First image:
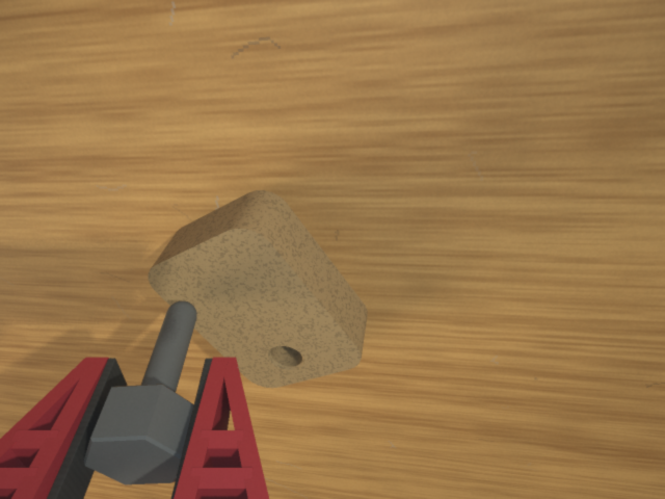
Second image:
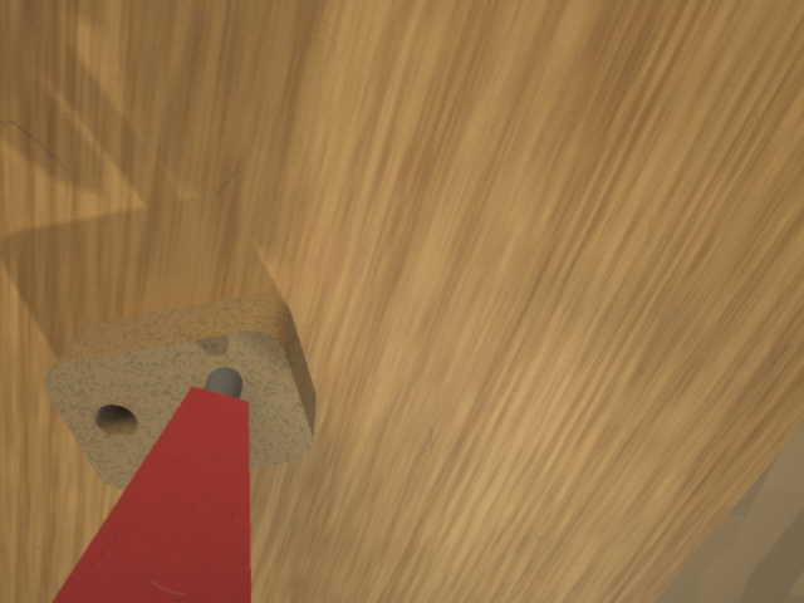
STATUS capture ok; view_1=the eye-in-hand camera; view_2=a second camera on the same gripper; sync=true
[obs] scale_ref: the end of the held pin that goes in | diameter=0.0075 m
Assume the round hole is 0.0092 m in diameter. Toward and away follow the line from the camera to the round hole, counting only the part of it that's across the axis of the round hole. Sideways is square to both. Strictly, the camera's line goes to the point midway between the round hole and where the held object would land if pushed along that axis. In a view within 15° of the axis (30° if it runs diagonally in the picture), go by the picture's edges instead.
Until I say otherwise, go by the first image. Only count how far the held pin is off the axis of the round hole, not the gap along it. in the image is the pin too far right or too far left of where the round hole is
too far left
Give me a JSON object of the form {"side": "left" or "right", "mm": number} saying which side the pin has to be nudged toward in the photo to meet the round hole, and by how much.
{"side": "right", "mm": 30.4}
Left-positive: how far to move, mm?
-30.4 mm
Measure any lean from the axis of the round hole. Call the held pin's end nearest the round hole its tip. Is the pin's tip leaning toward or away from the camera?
It's leaning away from the camera.
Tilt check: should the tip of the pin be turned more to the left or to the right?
right
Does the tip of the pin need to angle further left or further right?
Further right
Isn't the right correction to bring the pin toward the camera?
No
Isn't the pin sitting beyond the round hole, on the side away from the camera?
No
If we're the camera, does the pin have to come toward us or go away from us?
away from us
